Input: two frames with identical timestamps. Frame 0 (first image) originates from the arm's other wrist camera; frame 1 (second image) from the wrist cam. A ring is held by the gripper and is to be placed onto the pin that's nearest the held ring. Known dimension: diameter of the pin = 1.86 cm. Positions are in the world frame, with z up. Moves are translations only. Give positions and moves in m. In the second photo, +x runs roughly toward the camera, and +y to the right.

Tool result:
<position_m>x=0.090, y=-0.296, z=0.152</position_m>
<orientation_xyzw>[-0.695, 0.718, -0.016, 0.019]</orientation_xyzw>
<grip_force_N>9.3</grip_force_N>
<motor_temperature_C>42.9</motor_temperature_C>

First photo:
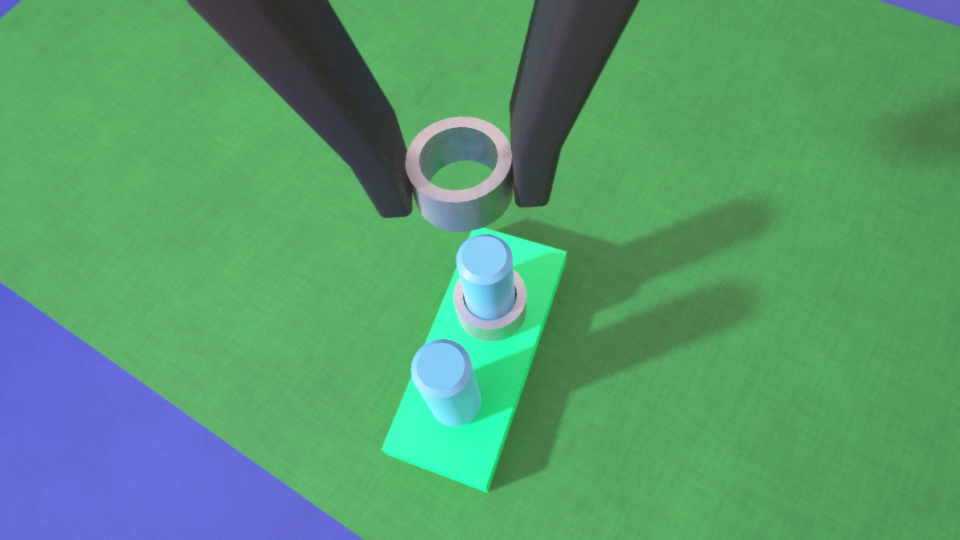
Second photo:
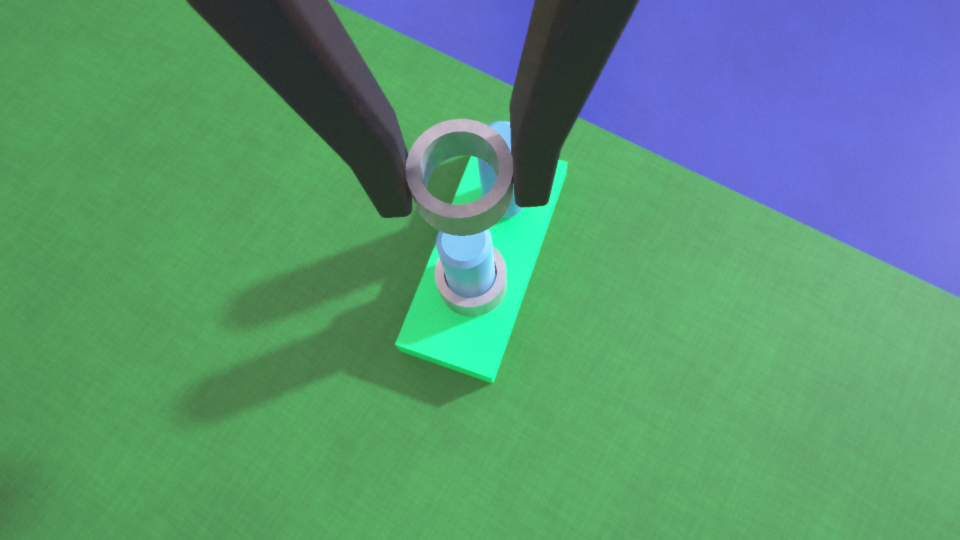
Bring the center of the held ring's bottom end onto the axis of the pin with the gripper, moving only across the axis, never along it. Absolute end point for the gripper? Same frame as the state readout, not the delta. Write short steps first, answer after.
Now at x=0.090, y=-0.296, z=0.152
Move by x=-0.001, y=-0.003, z=0.000
x: 0.090 - 0.001 = 0.089
y: -0.296 - 0.003 = -0.299
z: 0.152 + 0.000 = 0.152
Final answer: x=0.089, y=-0.299, z=0.152
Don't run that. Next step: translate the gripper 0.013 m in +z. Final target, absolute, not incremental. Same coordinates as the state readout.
x=0.090, y=-0.296, z=0.165
